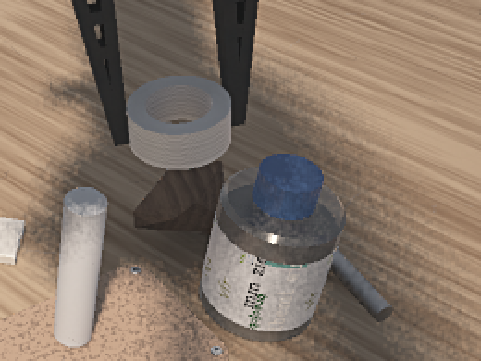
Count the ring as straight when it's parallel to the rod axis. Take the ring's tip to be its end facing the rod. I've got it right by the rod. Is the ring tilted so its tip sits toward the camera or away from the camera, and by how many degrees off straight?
Tip away from the camera, 2°
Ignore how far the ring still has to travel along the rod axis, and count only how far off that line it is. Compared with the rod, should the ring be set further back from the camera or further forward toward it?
Further back
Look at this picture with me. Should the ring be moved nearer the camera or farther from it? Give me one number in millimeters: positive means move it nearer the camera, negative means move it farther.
-8 mm
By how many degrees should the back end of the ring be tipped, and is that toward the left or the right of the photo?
10°, toward the right.
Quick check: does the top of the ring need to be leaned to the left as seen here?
No.
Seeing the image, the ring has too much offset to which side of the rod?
The right
